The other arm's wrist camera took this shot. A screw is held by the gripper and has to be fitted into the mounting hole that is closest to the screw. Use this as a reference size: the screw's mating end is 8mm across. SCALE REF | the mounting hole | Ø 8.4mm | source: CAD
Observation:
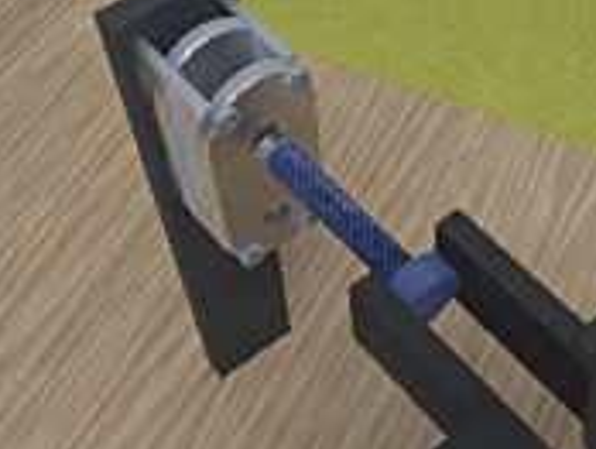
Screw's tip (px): (280, 155)
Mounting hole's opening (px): (268, 140)
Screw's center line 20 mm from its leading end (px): (339, 212)
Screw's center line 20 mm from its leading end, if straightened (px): (339, 212)
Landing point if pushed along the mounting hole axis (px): (264, 139)
